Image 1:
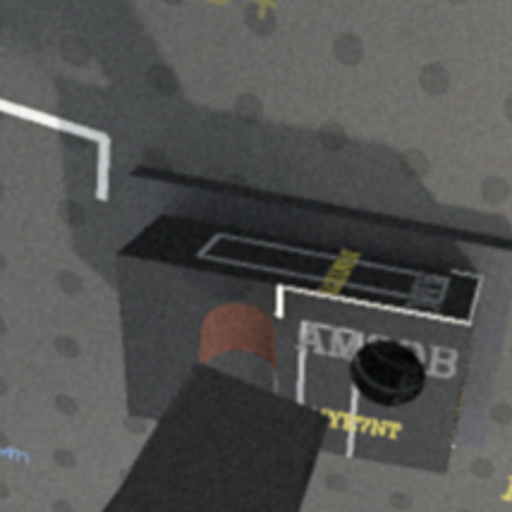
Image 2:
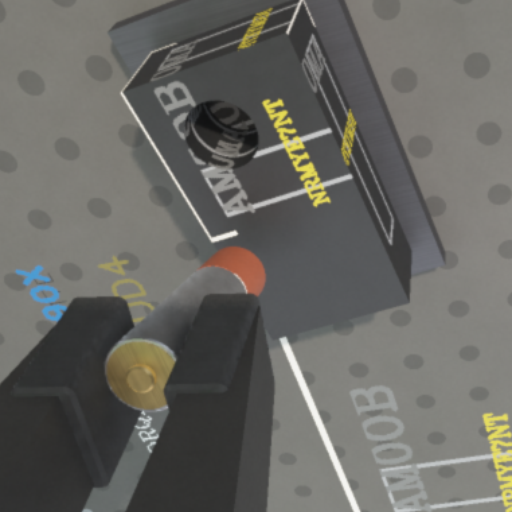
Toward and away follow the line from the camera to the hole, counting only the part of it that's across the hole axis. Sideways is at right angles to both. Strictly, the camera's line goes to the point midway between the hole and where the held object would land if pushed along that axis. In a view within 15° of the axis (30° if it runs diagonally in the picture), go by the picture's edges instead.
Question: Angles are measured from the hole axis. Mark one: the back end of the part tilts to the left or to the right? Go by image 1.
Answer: right
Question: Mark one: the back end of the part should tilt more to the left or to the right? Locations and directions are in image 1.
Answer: left
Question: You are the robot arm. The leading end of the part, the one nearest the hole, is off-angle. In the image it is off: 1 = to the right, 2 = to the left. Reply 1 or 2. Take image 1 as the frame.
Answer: 2
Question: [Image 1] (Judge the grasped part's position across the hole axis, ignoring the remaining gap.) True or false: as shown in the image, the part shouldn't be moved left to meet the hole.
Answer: True
